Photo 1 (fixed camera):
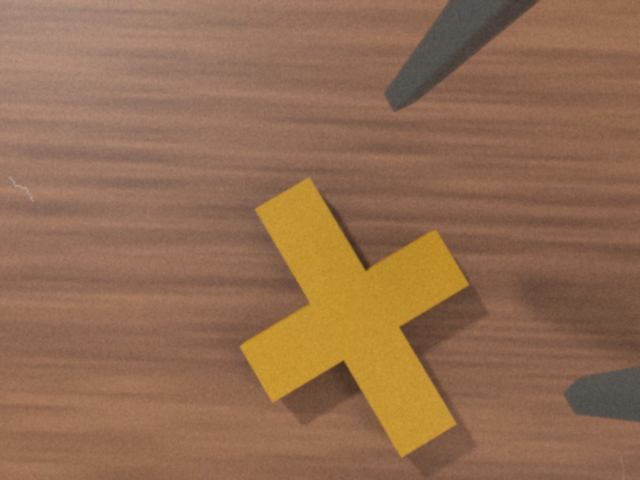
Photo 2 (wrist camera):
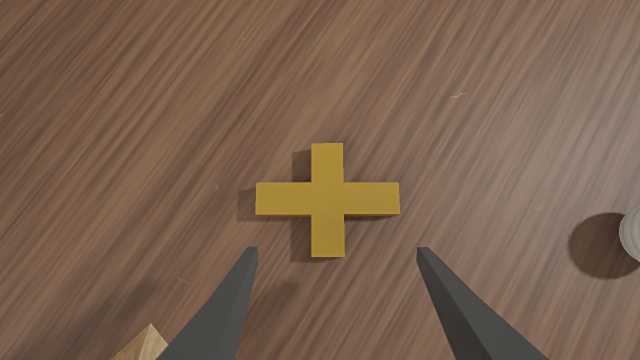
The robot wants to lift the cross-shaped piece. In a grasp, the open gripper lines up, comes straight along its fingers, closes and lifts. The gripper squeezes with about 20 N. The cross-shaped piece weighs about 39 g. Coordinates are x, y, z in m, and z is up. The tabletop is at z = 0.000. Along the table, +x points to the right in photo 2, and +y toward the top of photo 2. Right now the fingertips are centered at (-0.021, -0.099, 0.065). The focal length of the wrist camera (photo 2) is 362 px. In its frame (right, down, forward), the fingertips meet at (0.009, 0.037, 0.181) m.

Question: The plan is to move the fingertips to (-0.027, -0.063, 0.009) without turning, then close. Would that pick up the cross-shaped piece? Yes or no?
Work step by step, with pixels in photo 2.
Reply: Open fingertips: (264, 199) and (382, 199)
Their height above the table: 0.009 m
Way in: a finger hits the cross-shaped piece at (384, 208).
Answer: No

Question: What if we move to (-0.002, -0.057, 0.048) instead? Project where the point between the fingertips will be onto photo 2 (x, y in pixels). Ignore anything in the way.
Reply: (367, 178)

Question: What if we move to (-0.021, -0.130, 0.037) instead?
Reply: (335, 310)

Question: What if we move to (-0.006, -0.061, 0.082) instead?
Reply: (369, 172)

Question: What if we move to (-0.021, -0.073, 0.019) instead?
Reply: (333, 211)
